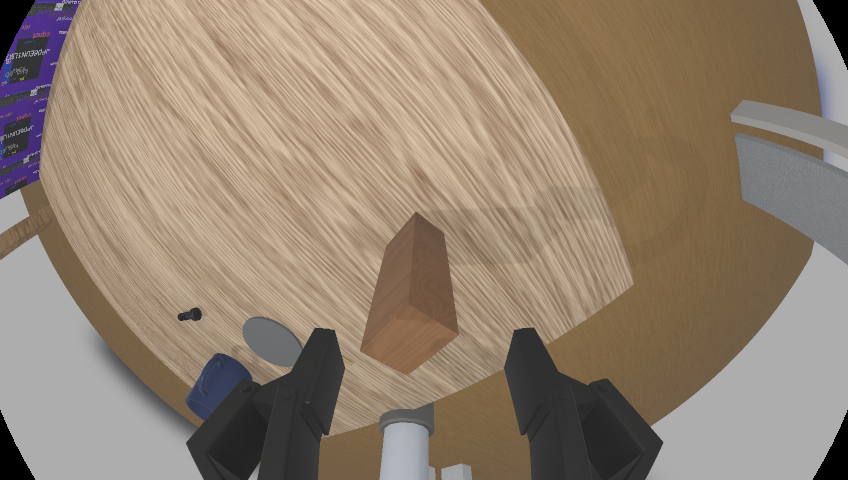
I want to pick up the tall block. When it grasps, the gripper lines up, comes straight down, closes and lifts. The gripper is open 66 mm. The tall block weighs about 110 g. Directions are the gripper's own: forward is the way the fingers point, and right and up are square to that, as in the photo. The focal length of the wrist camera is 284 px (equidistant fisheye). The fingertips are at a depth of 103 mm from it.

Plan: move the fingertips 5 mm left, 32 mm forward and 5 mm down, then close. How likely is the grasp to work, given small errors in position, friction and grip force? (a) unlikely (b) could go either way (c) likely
a

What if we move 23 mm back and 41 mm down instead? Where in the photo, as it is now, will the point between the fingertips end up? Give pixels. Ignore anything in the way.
[424, 450]

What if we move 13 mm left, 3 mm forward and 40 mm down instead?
[397, 399]

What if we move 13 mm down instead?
[424, 373]

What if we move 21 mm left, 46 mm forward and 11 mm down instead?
[386, 302]
